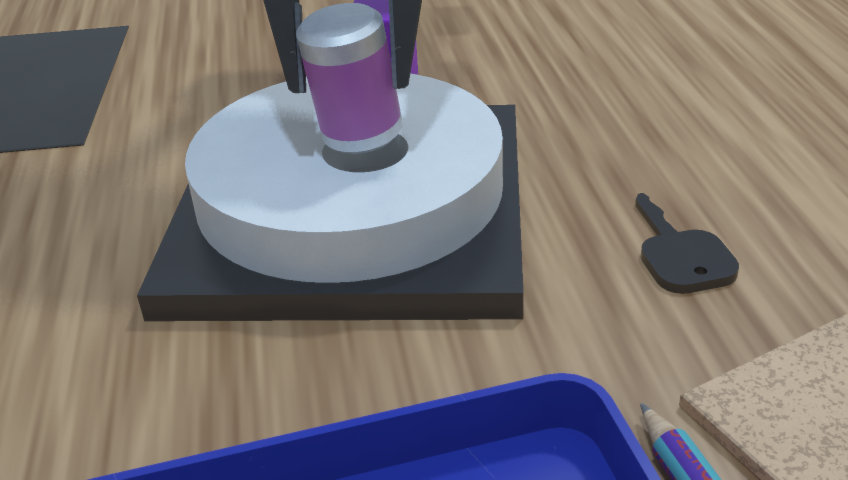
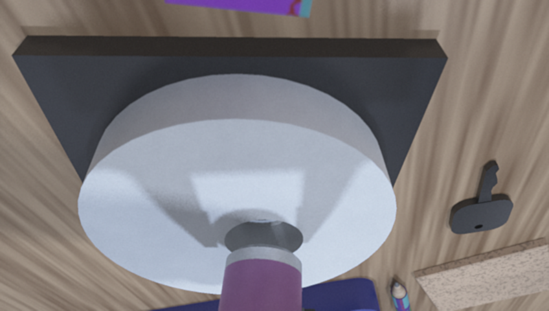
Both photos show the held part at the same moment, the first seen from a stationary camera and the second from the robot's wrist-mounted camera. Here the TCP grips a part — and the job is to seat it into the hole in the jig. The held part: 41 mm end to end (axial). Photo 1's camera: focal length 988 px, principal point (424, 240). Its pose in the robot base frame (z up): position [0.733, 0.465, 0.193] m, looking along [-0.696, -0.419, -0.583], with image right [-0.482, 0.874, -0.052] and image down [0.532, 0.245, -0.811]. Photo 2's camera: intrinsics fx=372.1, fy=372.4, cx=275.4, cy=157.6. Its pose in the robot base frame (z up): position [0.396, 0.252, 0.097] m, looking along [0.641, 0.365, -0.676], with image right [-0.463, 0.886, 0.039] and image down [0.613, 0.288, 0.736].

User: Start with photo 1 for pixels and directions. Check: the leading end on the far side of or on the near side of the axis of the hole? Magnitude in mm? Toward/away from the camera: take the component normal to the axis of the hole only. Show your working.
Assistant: Photo 1: leading end at (363, 134), hole at (365, 149)
Photo 2: leading end at (264, 258), hole at (264, 241)
Let g be the gap along the axis, d the offset away from photo 1's camera, and s the offset to the right in photo 1
s ≈ -0.1 mm
In photo 1 it looks 4.9 mm out along the axis: 0.86 g + 0.5 d = 4.9
In photo 2 it looks 5.9 mm out along the axis: 0.87 g - 0.5 d - 0.07 s = 5.9
Solving: g = 6.2 mm, d = -0.9 mm
=> 0.9 mm to the near side

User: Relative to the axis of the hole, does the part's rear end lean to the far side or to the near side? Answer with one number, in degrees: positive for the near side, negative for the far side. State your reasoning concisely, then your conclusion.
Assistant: If it were straight, the part would be seen about 61° from end-on
It's seen about 59° from end-on
Its rear end leans 61 - 59 = 2° to the near side, so its leading end points to the far side
=> 2

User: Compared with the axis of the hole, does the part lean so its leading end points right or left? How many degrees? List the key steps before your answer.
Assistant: Leading end at (363, 134)
30 mm back along its center line: (344, 51)
If it were straight, that would be at (354, 48)
The difference has a component of 10.1 px left
At about 3.28 px/mm, that's 10.1 / 3.28 = 3.1 mm
Its rear end leans asin(3.1 / 30) = 6° that way, so its leading end points right
=> 6° right
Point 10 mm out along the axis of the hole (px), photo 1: (362, 122)
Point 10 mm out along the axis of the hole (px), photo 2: (264, 267)
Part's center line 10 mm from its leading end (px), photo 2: (262, 287)
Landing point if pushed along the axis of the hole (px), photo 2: (264, 242)
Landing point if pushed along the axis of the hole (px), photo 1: (365, 151)
